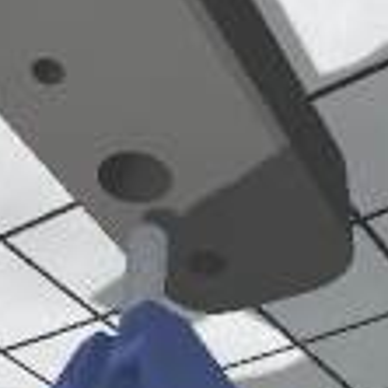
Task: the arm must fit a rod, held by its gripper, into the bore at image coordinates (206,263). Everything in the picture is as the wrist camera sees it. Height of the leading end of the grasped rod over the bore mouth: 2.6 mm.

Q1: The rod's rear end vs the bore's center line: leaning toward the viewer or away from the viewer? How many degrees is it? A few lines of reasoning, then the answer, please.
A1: If it were straight, the rod would be seen about 51° from end-on
It's seen about 51° from end-on
Its rear end leans 51 - 51 = 0°
Answer: 0 deg
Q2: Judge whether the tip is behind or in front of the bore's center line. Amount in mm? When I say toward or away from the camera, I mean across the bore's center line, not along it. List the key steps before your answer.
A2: Tip at (150, 228), bore at (206, 263)
Gap along the axis ≈ 2.6 mm
Pushed straight in, it lands at (151, 215)
Its miss has a component of 43.2 px toward the viewer
Scale that way ≈ 3.9 px/mm
Offset = 43.2 / 3.9 = 11.1 mm
Answer: 11.1 mm in front
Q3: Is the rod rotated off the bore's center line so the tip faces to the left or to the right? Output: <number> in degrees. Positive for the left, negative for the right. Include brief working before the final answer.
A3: Tip at (150, 228)
10 mm back along its center line: (144, 281)
If it were straight, that would be at (144, 281)
The difference has a component of 0.0 px to the left
At about 6.87 px/mm, that's 0.0 / 6.87 = 0.0 mm
Its rear end leans asin(0.0 / 10) = 0° that way
Answer: 0
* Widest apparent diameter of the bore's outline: 40 px
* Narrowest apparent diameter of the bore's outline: 24 px
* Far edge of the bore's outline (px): (204, 275)
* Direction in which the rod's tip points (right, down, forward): [0.00, -0.67, 0.74]
